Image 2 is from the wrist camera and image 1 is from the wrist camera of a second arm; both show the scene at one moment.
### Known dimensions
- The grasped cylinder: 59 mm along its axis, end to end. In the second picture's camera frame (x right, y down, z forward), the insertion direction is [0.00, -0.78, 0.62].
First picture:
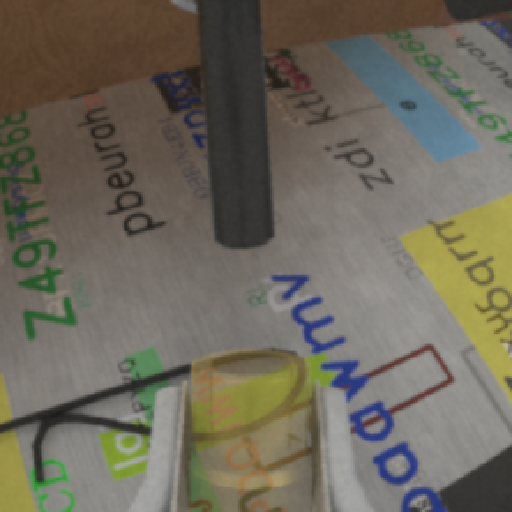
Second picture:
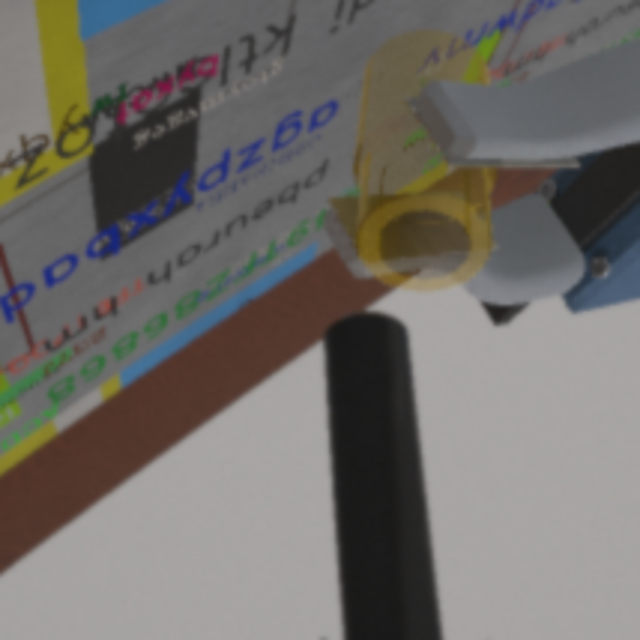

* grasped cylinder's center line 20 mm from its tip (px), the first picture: x=236, y=127
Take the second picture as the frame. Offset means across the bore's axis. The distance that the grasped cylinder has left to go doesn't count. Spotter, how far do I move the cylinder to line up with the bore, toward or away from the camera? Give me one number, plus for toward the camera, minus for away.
-3.1 mm
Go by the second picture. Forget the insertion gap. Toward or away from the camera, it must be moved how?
Away from the camera
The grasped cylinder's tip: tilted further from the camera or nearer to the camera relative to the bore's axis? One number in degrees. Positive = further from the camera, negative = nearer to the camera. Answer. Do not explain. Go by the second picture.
-9
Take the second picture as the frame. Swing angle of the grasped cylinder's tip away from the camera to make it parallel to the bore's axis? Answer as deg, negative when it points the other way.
9
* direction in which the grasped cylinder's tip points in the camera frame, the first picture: [0.07, 0.97, 0.24]
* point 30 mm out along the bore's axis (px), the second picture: x=421, y=414
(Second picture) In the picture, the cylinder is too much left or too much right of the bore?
Too much left
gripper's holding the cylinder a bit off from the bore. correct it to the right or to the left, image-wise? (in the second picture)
to the right
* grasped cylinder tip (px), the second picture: x=365, y=329
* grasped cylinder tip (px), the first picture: x=245, y=242
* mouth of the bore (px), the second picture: x=423, y=245
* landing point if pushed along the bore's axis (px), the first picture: x=245, y=351
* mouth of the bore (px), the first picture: x=250, y=363
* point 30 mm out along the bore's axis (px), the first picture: x=250, y=179
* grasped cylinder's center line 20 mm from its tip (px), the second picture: x=377, y=474
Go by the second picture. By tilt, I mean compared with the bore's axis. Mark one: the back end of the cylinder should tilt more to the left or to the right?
left
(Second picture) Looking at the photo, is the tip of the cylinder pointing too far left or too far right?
It's pointing too far left.
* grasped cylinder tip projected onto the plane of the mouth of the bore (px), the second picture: x=372, y=227
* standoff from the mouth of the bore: 19.4 mm
